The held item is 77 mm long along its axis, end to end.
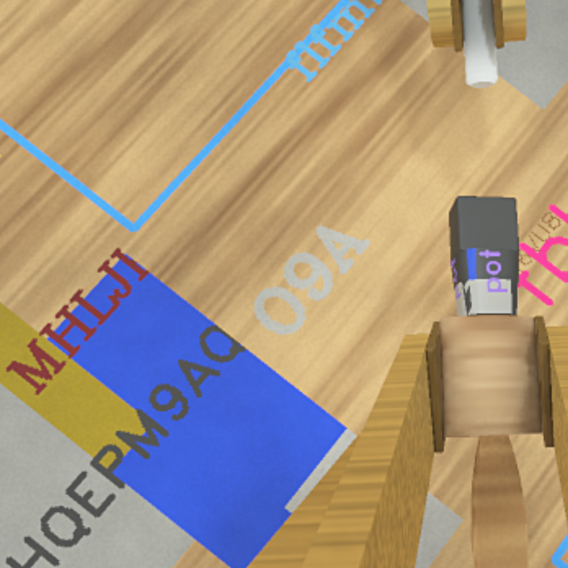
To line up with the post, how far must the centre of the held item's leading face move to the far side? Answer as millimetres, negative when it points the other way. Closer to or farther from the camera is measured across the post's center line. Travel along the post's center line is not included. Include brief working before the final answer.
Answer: Leading end at (481, 204), post at (482, 84)
Gap along the axis ≈ 26.0 mm
Pushed straight on, it lands at (475, 82)
Its miss has a component of 2.8 px to the near side
Scale that way ≈ 2.53 px/mm
Offset = 2.8 / 2.53 = 1.1 mm
Final answer: 1.1
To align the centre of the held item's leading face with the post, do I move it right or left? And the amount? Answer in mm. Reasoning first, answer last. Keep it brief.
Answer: Leading end at (481, 204), post at (482, 84)
Gap along the axis ≈ 26.0 mm
Pushed straight on, it lands at (475, 82)
Its miss has a component of 6.7 px left
Scale that way ≈ 4.96 px/mm
Offset = 6.7 / 4.96 = 1.4 mm
Final answer: Right, 1.4 mm
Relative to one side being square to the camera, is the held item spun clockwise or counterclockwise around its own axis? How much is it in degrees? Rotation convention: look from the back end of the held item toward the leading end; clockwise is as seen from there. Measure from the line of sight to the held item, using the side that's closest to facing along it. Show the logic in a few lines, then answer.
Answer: Across its leading end, its midline runs from (452, 203) to (510, 205)
Square to the camera, that would run from (451, 206) to (511, 202)
So it's rolled about 14° clockwise
Final answer: Clockwise, 14 degrees
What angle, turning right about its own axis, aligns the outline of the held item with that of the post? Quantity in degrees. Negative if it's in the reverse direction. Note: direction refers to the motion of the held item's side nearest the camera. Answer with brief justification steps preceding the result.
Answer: Across its leading end, its midline runs from (452, 203) to (510, 205)
Matched to the post, that would run from (451, 206) to (511, 202)
So it's rolled about 15° right
Final answer: -15
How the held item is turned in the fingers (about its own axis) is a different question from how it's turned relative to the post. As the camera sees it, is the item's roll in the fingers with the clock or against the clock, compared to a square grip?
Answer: with the clock
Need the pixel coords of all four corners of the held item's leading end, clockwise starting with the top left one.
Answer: (456, 195), (516, 196), (504, 213), (447, 212)
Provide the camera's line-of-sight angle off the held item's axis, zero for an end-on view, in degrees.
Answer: 70 degrees
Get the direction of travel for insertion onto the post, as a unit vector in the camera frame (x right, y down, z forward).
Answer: [-0.04, -0.97, 0.23]
